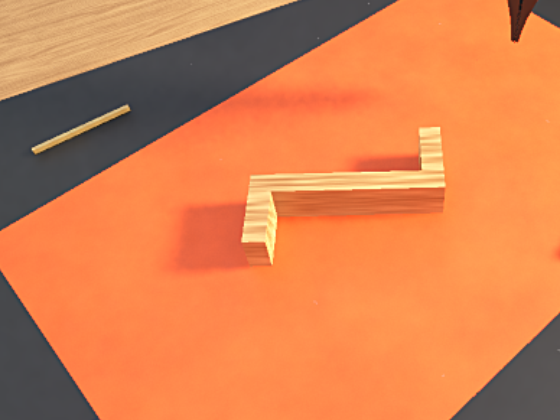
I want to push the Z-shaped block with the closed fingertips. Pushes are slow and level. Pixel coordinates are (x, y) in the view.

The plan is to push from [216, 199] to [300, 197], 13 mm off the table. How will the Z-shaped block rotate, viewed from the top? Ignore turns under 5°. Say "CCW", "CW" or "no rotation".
no rotation
